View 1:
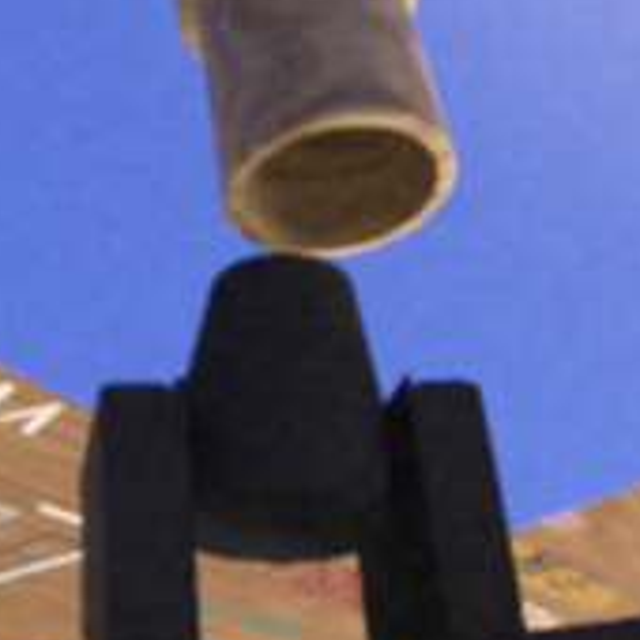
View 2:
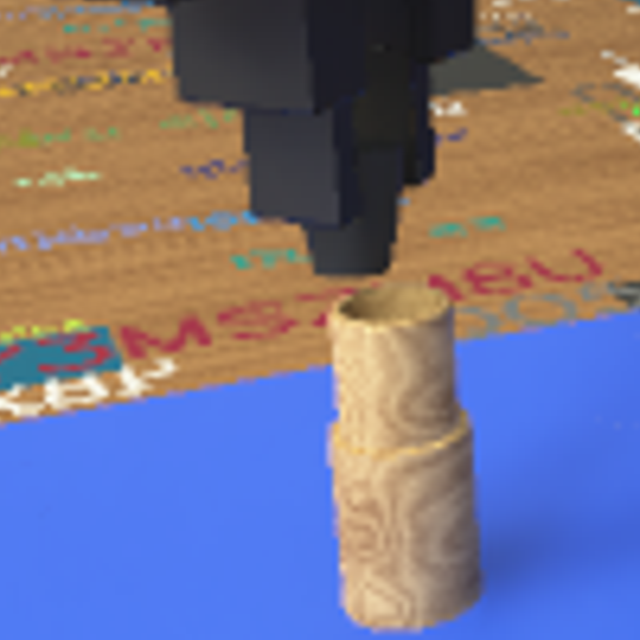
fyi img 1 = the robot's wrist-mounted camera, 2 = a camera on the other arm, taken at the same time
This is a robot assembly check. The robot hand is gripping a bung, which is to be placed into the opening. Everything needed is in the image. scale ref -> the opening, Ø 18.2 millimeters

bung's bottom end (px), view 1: (282, 292)
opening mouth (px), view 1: (340, 192)
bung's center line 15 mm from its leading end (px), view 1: (280, 441)
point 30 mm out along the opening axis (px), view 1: (396, 513)
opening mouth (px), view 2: (390, 304)
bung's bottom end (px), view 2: (352, 270)
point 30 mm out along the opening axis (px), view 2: (378, 144)
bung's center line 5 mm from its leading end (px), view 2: (351, 243)
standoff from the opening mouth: 4.3 mm
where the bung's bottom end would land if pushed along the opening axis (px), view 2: (354, 291)
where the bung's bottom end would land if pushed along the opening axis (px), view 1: (276, 253)

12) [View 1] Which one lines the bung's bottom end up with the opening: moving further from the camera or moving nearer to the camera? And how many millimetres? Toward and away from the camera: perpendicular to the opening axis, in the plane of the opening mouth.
7.9 mm nearer

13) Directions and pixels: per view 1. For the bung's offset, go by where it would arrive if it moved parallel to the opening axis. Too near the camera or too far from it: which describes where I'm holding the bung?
Too far from it.

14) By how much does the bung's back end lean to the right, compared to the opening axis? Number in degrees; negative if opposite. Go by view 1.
-7

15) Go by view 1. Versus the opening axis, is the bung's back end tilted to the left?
yes

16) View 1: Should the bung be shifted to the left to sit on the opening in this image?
No
